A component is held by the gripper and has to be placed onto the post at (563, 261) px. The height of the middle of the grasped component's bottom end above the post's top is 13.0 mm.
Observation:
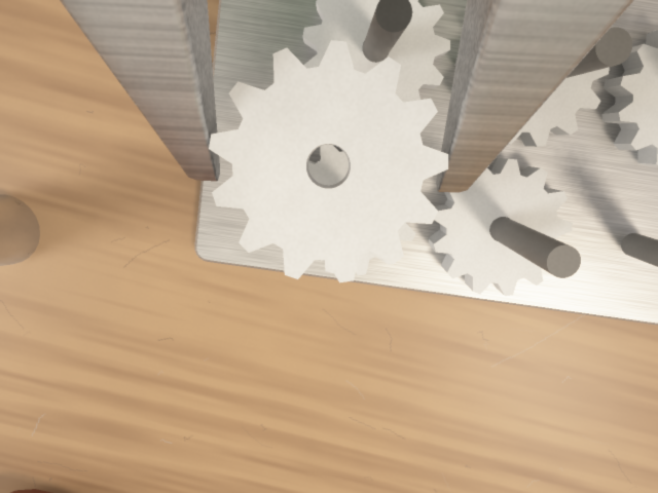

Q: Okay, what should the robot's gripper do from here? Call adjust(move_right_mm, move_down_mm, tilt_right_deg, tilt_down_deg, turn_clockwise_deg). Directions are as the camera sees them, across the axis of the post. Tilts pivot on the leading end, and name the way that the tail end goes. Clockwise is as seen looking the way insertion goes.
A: adjust(56.3, 23.5, 0, 1, 0)
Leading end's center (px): (328, 164)
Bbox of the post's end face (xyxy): [546, 245, 580, 278]
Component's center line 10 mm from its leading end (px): (328, 166)
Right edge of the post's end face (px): (580, 261)
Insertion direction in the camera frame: [0.00, -0.19, 0.98]
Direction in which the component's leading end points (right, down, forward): [0.00, -0.17, 0.99]
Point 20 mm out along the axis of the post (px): (605, 283)
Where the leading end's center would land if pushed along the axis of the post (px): (328, 162)
